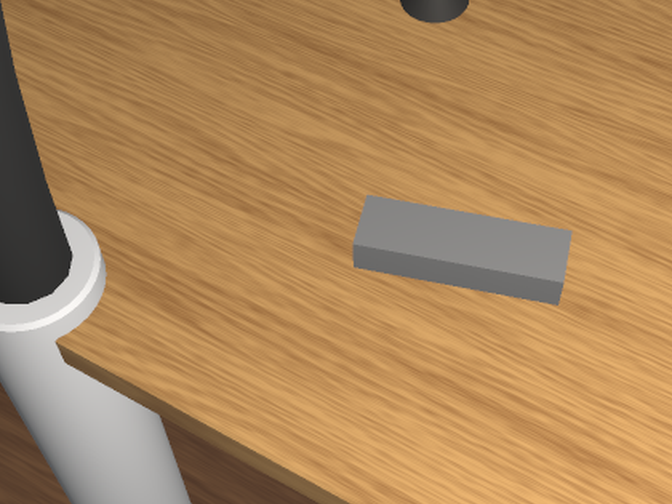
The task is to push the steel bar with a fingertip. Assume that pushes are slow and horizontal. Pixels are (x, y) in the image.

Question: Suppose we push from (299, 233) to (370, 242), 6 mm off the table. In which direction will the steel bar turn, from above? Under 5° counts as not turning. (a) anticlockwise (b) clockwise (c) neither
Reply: c
